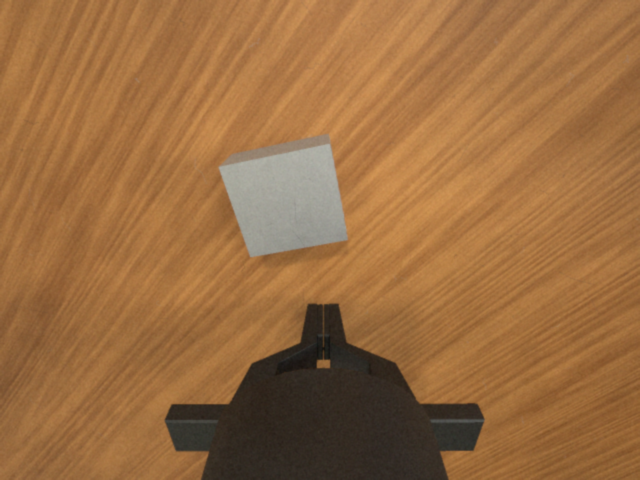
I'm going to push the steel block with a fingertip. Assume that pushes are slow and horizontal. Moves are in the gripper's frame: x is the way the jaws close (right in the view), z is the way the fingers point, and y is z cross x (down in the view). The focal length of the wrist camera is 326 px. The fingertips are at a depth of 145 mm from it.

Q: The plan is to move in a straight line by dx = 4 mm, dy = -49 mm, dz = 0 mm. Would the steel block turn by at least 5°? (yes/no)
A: yes

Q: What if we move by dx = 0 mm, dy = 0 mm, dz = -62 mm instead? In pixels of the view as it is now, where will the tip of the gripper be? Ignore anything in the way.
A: (324, 468)

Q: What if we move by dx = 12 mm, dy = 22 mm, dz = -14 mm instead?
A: (350, 375)

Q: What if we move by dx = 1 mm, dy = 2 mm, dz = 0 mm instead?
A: (325, 319)

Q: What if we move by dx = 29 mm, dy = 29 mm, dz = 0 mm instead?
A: (382, 362)
